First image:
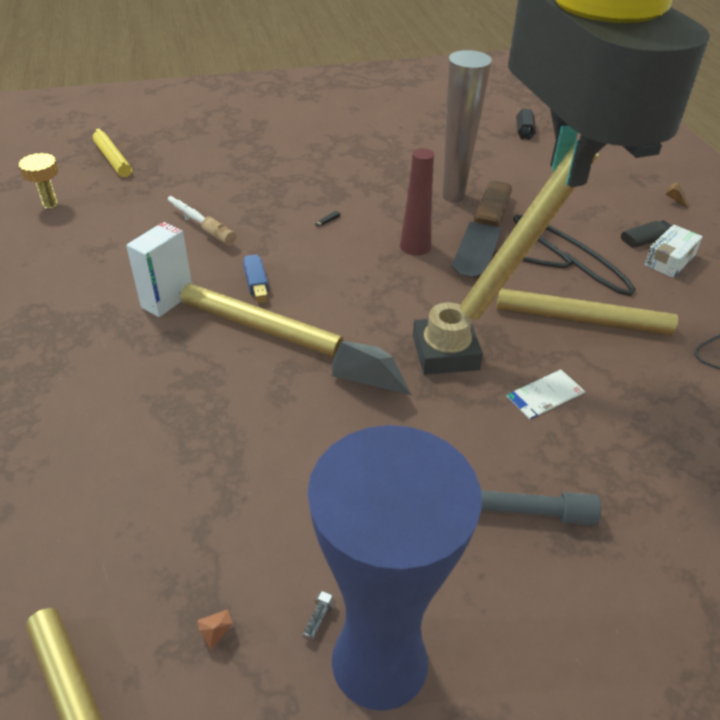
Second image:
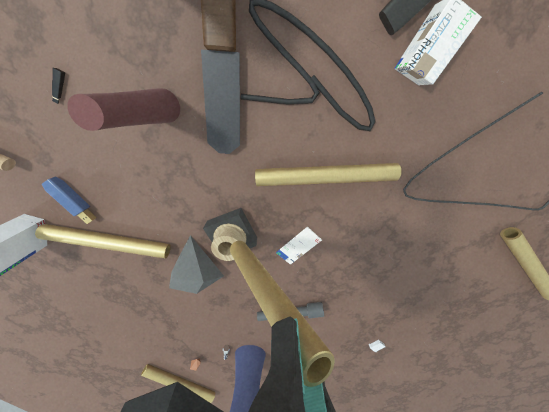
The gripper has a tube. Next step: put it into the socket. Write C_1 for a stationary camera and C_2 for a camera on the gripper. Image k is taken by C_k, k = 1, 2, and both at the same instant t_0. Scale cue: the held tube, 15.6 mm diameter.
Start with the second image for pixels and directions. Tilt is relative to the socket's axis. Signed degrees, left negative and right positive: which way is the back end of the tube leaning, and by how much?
+18°
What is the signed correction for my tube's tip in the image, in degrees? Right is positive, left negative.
18°
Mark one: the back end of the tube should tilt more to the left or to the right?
left
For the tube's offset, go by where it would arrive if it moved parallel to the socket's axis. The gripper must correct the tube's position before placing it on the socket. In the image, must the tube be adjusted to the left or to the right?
To the left
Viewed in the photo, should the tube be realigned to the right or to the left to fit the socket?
Left
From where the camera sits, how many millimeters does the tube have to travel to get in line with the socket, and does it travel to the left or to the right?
10 mm, to the left
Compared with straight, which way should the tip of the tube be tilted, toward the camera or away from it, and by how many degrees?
Toward the camera, 21°
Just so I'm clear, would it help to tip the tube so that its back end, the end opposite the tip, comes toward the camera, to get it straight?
No
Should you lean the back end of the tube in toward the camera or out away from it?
away
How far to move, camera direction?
7 mm away from the camera.
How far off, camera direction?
7 mm too close to the camera.
